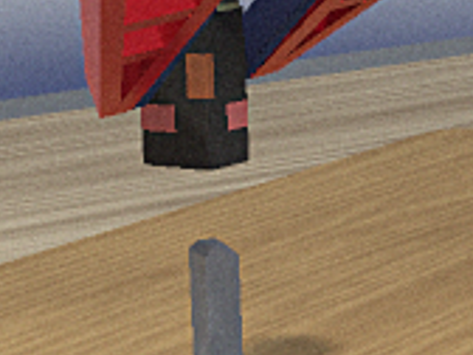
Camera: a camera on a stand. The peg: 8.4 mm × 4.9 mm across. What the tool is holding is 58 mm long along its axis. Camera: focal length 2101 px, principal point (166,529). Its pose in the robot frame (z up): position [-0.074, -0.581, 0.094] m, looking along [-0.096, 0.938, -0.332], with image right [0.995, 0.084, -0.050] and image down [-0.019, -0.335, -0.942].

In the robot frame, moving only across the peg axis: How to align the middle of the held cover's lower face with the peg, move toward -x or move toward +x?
+x
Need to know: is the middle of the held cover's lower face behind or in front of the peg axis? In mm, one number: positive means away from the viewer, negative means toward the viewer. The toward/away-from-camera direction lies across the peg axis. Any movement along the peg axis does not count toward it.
+0.6
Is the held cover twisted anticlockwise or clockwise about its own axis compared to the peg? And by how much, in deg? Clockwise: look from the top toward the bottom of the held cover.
Anticlockwise, 33°
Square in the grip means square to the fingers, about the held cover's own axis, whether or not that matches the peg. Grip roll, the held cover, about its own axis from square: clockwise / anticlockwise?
Anticlockwise
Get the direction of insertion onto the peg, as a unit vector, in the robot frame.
[0.00, 0.00, -1.00]
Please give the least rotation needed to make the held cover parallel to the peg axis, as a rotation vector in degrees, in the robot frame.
[0, 0, 0]
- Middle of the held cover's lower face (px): (196,163)
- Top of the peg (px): (213,242)
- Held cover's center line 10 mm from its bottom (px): (193,91)
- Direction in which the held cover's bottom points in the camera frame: [0.05, 0.94, 0.33]
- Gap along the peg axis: 11.3 mm
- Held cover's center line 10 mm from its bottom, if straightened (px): (193,91)
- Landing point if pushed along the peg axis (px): (199,242)
